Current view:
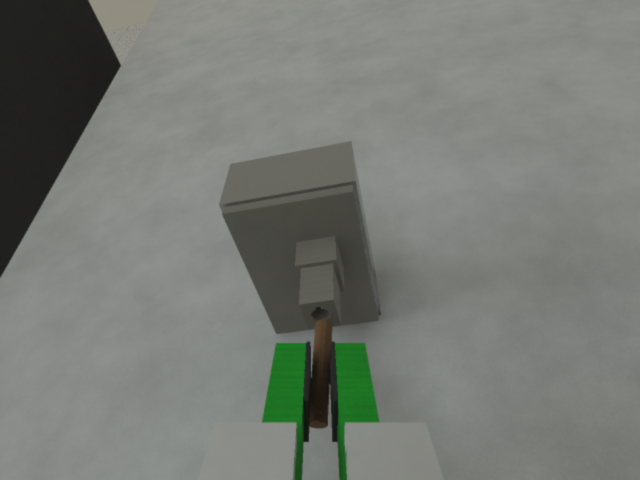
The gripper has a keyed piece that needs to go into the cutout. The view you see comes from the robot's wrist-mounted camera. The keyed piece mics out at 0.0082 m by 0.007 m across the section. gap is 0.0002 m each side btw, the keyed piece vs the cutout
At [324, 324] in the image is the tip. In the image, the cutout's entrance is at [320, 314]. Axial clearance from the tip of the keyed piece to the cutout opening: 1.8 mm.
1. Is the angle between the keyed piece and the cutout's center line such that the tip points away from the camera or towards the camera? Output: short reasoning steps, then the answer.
If it were straight, the keyed piece would be seen about 52° from end-on
It's seen about 59° from end-on
Its rear end leans 59 - 52 = 7° away from the camera, so its tip points towards the camera
Final answer: Towards
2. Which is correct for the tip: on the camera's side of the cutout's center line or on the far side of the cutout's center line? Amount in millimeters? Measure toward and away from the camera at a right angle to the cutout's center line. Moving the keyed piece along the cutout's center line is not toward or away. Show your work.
Tip at [324, 324], cutout at [320, 314]
Gap along the axis ≈ 1.8 mm
Pushed straight in, it lands at [323, 320]
Its miss has a component of 5.4 px away from the camera
Scale that way ≈ 1.55 px/mm
Offset = 5.4 / 1.55 = 3.5 mm
Final answer: Far side, 3.5 mm
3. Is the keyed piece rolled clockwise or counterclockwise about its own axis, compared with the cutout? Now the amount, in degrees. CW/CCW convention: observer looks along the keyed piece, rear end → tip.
Clockwise, 12°
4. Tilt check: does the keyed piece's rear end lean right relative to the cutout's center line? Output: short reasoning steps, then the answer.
Tip at [324, 324]
30 mm back along its center line: [319, 396]
If it were straight, that would be at [324, 391]
The difference has a component of 5.1 px left
At about 2.77 px/mm, that's 5.1 / 2.77 = 1.8 mm
Its rear end leans asin(1.8 / 30) = 3° that way, so its tip points right
Final answer: No
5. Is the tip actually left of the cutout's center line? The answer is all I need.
No
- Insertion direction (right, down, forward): [0.00, -0.66, 0.75]
